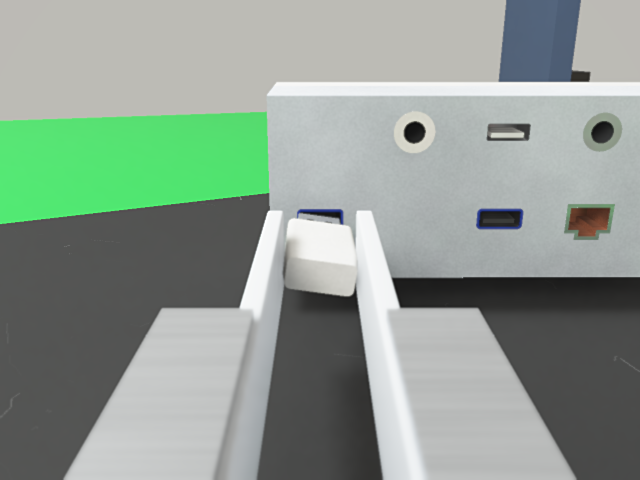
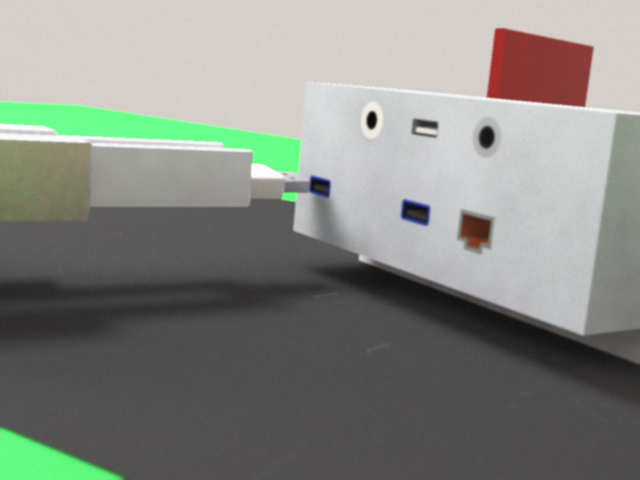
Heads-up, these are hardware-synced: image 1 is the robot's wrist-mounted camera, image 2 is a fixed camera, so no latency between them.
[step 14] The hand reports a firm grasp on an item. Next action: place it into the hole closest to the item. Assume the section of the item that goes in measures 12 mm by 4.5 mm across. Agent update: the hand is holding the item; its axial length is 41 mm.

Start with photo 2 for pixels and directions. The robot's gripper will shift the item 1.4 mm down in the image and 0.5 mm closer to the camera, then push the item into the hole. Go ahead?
No. Roll the item 8.6 degrees counterclockwise, as seen from its rear end. Then make that move, and guide it straight in.
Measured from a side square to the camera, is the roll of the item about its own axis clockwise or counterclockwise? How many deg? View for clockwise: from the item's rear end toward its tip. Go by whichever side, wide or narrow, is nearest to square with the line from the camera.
16.6 degrees clockwise
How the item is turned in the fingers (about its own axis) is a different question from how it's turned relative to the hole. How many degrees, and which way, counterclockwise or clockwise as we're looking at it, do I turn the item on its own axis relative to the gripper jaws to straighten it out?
8.6 degrees counterclockwise
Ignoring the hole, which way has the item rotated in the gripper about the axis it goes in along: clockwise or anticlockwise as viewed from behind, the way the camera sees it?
clockwise
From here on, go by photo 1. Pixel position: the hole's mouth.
(320, 219)
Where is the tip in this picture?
(318, 223)
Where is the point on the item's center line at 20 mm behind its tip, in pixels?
(319, 246)
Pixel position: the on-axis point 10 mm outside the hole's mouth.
(320, 229)
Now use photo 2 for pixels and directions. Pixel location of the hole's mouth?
(319, 186)
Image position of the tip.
(301, 182)
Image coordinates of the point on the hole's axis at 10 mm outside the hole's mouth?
(296, 186)
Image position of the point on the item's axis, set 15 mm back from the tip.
(265, 182)
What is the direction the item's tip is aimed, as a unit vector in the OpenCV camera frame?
[0.83, -0.03, 0.56]
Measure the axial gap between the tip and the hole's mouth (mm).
7.8
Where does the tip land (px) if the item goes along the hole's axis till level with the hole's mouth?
(319, 182)
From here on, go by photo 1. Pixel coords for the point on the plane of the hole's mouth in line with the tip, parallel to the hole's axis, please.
(317, 215)
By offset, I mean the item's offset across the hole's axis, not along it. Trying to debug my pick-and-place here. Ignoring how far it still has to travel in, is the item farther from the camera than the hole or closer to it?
Closer
